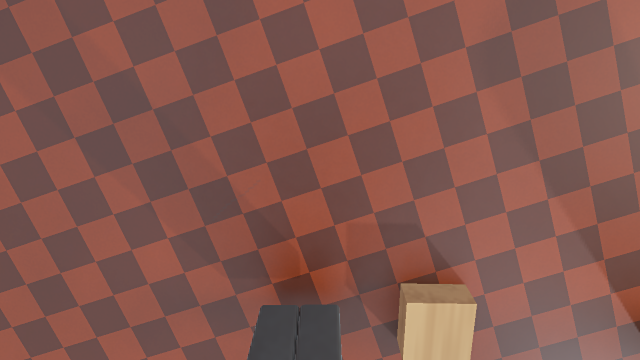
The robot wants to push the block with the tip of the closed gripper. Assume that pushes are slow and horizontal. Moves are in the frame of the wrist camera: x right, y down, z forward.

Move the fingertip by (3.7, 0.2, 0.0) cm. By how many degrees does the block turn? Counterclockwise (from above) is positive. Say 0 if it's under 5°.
0

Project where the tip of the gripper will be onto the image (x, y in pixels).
(412, 324)

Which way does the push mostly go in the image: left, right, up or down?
right

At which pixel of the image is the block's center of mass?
(434, 322)

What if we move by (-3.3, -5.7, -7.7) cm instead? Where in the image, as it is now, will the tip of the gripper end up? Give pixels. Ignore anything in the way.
(68, 105)

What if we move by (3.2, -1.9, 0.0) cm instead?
(396, 260)
